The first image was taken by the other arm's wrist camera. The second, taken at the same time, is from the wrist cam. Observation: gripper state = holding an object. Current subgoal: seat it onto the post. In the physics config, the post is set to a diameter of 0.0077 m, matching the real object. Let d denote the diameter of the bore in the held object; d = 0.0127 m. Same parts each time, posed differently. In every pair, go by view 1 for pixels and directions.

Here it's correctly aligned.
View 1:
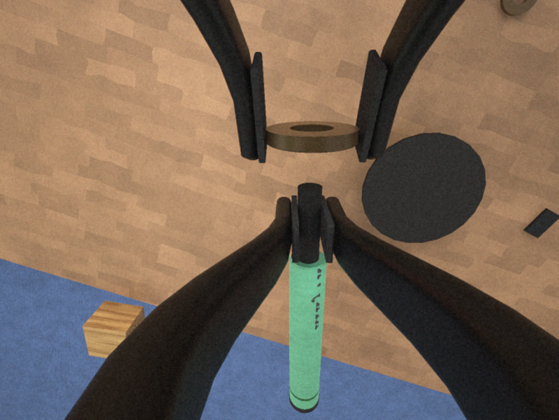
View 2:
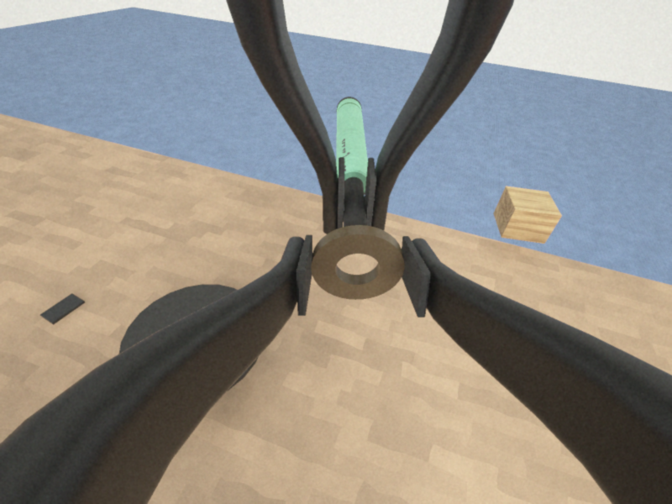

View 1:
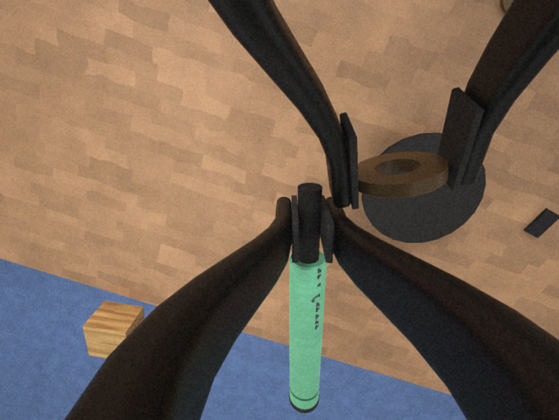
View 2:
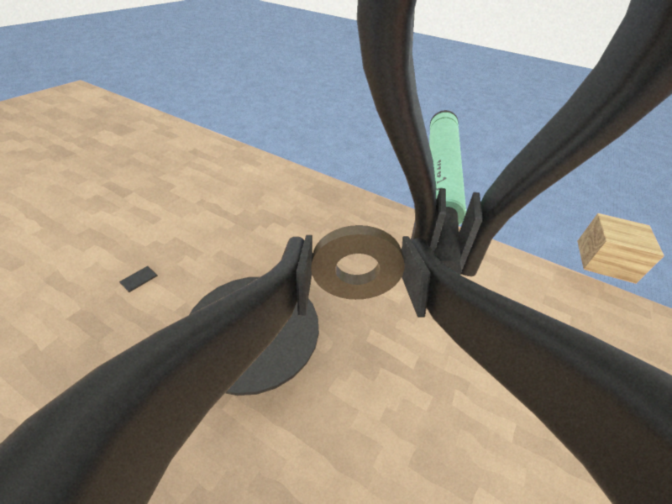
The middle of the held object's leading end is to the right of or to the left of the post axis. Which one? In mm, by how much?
25.8 mm right
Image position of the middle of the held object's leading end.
(397, 179)
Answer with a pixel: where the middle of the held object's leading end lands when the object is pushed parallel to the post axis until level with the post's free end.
(396, 187)
